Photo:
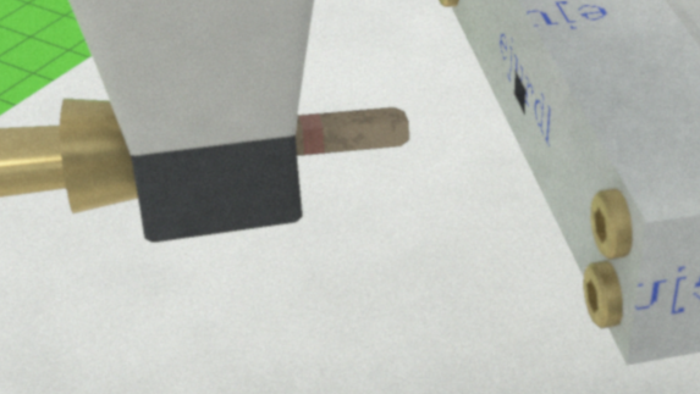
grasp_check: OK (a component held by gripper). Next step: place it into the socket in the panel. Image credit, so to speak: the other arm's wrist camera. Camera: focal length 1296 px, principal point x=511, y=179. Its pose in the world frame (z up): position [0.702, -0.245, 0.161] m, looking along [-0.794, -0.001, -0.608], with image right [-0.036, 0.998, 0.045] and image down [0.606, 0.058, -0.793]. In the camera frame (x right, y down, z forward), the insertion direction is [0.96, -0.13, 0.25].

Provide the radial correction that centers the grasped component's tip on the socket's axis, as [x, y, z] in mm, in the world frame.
[0.4, 0.1, 3.0]
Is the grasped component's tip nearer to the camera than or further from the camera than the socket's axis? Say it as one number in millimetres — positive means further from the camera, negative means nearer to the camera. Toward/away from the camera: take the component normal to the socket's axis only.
2.1
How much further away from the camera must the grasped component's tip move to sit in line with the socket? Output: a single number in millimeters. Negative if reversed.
-2.1
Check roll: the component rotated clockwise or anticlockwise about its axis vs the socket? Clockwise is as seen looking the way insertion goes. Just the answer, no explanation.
Anticlockwise
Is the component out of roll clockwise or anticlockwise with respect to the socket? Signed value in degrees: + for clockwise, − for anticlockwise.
-11
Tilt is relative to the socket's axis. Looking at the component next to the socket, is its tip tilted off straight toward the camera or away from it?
Its tip is tilted off toward the camera.
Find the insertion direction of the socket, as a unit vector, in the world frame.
[-0.31, 0.95, 0.00]
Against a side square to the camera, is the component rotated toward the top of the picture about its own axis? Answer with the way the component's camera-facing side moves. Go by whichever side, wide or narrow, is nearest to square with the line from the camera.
No
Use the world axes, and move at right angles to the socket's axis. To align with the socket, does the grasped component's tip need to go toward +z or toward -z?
+z
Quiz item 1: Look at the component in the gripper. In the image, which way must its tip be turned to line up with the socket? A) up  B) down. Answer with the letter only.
A
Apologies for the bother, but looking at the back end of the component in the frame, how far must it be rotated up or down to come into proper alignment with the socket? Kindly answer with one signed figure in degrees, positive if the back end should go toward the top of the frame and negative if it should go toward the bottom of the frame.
-2°
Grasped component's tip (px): x=407, y=125
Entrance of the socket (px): x=520, y=92
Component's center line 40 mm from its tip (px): x=34, y=158
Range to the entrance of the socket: 14.7 cm
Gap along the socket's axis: 13.0 mm
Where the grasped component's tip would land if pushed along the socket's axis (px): x=517, y=111
